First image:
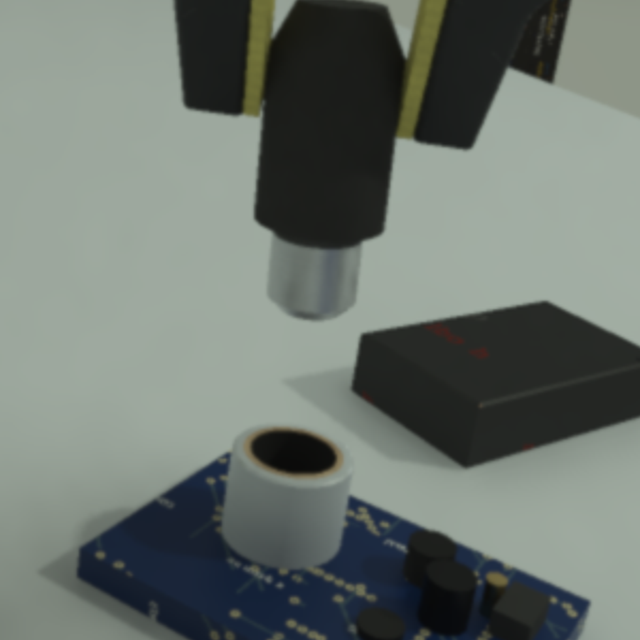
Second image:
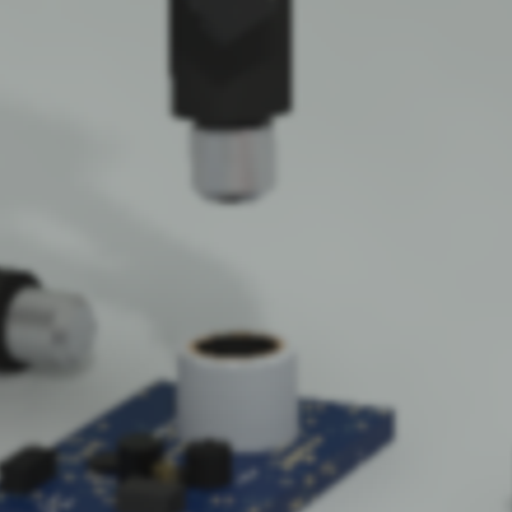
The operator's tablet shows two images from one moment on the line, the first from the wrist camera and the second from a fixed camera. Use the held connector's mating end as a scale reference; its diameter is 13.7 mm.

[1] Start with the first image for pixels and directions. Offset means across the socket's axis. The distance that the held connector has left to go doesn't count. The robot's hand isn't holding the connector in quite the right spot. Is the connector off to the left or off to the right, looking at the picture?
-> It's off to the left.

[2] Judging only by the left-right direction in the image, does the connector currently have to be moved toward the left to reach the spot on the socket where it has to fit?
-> No

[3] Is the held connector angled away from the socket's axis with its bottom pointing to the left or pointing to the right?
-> right
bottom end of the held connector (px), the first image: [309, 308]
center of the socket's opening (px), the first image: [293, 451]
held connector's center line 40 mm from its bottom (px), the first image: [337, 45]
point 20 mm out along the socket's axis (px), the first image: [311, 337]
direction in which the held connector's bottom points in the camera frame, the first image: [-0.09, 0.95, 0.31]
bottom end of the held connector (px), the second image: [233, 197]
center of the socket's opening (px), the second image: [236, 346]
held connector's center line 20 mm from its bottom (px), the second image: [230, 74]
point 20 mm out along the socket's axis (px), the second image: [234, 227]
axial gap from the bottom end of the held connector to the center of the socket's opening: 24.7 mm
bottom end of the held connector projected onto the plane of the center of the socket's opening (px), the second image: [236, 344]
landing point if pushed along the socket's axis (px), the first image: [287, 451]

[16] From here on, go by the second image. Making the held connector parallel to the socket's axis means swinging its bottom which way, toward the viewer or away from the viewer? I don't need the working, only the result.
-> away

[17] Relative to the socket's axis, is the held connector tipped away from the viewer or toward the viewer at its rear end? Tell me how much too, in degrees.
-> away, 3°
